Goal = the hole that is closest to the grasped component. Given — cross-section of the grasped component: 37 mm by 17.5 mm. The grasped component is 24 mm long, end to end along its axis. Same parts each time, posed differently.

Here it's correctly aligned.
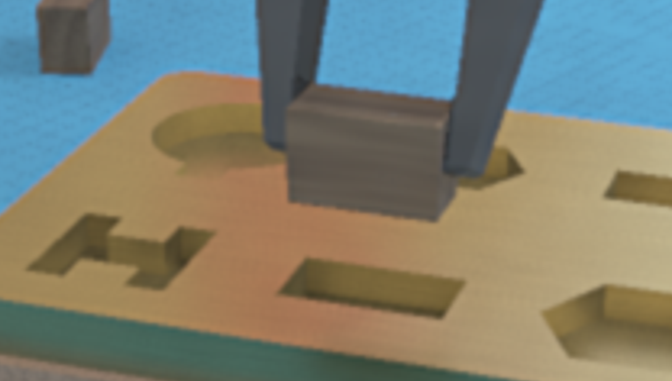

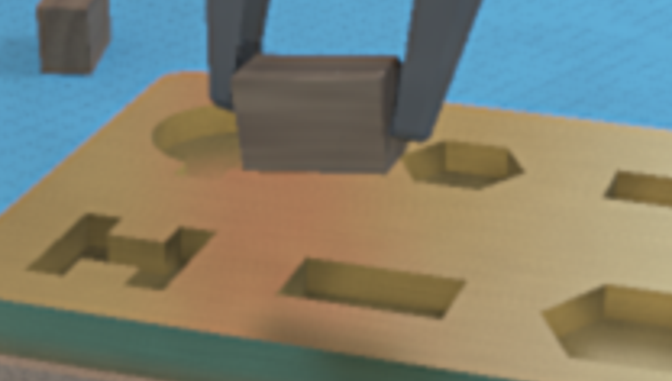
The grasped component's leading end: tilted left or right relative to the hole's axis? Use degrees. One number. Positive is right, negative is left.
6.0
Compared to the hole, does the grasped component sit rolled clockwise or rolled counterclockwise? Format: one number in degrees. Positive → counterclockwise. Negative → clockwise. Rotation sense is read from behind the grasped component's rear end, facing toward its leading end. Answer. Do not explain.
0.0
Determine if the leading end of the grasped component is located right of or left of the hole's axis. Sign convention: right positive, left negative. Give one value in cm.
-1.12
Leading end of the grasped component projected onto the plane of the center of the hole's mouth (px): (326, 257)
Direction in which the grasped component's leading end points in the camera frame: [0.08, 0.86, 0.51]
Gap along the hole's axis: 2.58 cm

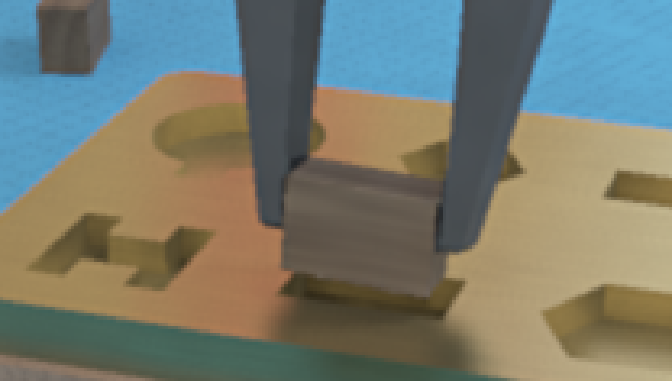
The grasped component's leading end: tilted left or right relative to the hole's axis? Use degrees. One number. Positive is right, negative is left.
-4.7
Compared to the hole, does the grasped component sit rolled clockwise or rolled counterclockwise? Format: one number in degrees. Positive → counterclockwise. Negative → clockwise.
0.0
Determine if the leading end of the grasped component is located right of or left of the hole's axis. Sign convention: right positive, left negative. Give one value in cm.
-0.22
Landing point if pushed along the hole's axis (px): (363, 288)
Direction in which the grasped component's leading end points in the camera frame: [-0.10, 0.88, 0.46]
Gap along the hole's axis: 0.40 cm

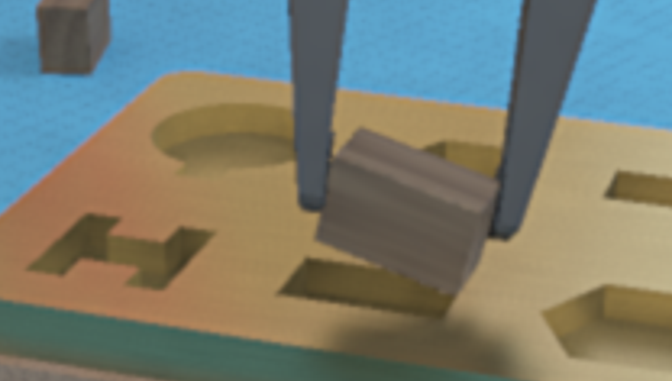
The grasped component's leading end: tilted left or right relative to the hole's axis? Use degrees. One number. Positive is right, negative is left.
-12.1
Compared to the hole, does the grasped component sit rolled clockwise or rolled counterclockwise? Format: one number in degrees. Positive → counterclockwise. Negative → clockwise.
-2.4
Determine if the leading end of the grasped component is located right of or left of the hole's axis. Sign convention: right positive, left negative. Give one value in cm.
0.58
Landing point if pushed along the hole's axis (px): (396, 293)
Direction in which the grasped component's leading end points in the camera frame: [-0.23, 0.75, 0.62]
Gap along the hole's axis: 1.05 cm

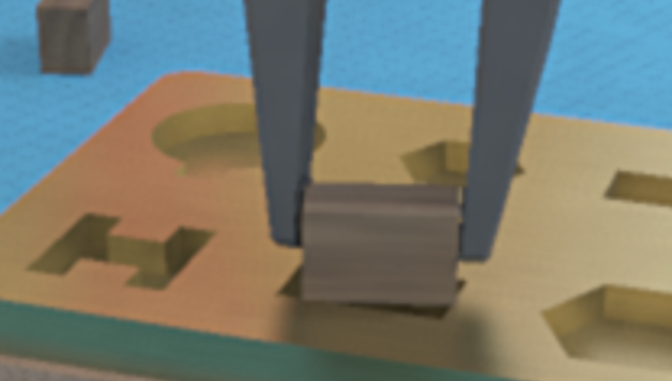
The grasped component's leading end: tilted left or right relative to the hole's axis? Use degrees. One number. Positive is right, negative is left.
0.0
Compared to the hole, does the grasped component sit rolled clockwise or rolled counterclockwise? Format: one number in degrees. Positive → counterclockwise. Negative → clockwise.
15.4
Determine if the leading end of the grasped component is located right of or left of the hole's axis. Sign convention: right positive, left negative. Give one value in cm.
0.21
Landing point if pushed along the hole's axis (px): (381, 289)
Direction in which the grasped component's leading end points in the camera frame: [-0.02, 0.84, 0.54]
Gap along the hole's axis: 0.02 cm

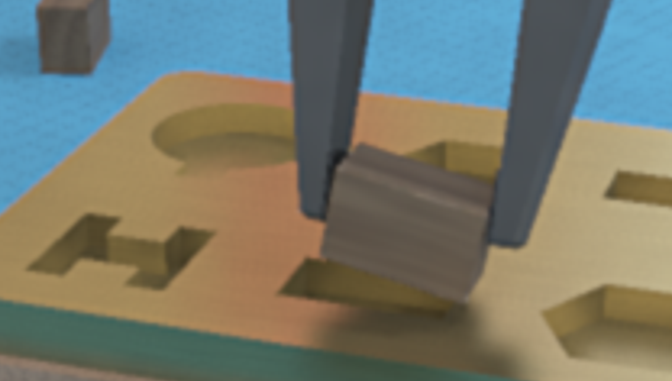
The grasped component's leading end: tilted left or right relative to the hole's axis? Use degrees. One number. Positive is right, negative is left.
-10.5
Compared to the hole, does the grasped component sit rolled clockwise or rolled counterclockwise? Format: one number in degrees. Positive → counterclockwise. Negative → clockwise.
0.0
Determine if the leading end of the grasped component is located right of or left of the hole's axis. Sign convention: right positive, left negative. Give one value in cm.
0.70
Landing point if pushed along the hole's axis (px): (401, 292)
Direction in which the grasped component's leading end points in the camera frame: [-0.20, 0.79, 0.57]
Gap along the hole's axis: 0.70 cm

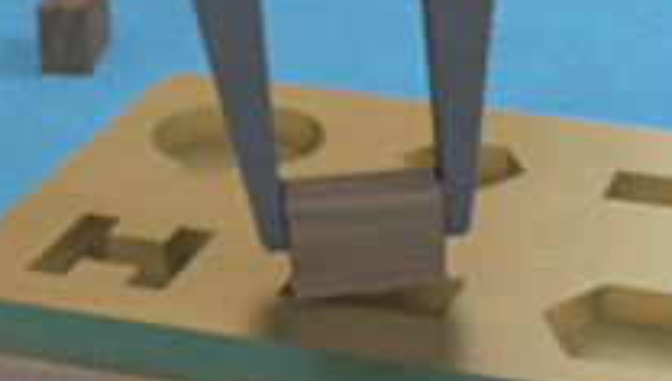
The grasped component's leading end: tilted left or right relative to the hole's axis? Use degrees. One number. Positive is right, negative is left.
3.6
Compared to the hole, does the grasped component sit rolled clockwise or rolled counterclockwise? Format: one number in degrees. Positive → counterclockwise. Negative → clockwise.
22.9
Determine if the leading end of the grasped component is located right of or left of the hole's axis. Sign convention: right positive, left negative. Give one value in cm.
-0.11
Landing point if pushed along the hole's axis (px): (367, 282)
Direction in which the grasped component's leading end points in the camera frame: [0.04, 0.82, 0.57]
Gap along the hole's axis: 0.16 cm

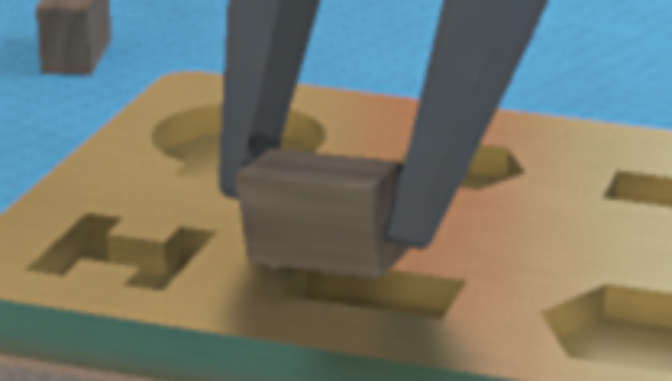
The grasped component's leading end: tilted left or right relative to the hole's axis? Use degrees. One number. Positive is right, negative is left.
5.7
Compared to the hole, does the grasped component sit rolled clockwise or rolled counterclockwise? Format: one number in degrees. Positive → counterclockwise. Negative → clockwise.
-8.9
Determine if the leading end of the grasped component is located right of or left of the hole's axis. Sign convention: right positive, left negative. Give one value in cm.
-1.07
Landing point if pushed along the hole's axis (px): (329, 265)
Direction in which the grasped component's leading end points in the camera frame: [0.08, 0.85, 0.52]
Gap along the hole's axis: 0.21 cm
